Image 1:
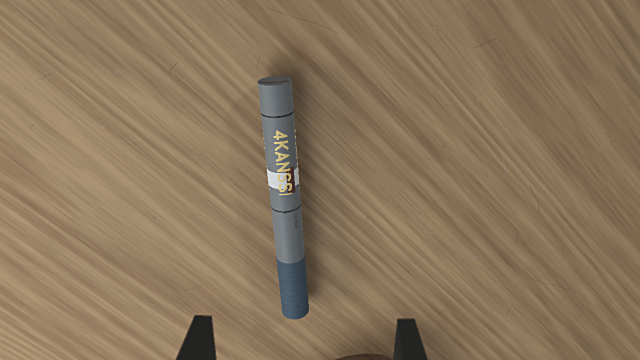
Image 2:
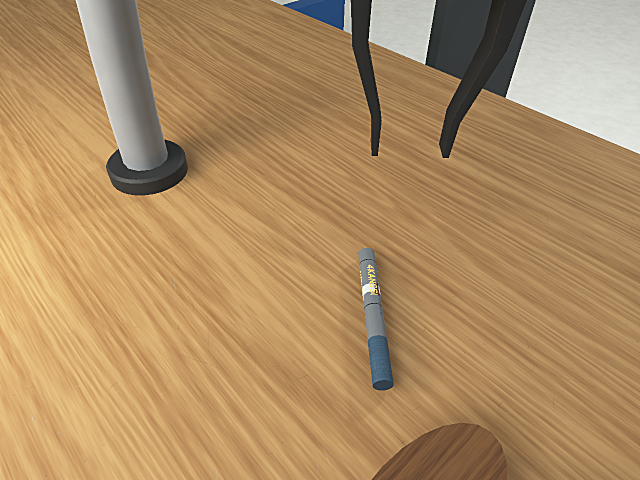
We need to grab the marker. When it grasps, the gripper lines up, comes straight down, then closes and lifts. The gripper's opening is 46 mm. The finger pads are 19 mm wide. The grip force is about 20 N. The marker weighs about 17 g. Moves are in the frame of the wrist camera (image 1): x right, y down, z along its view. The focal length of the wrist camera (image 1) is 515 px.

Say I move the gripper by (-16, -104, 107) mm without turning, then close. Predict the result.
The fingers miss it, and close on air.
